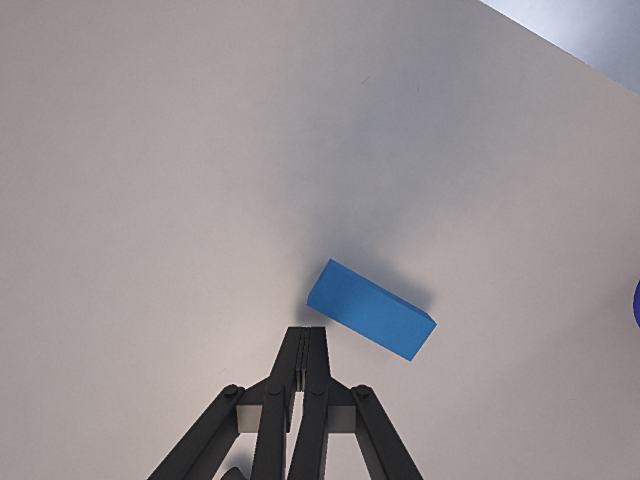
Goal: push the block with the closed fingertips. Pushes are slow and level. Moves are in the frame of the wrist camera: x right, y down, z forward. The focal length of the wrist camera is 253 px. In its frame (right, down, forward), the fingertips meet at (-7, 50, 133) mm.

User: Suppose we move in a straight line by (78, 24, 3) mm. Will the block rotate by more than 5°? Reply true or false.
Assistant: false
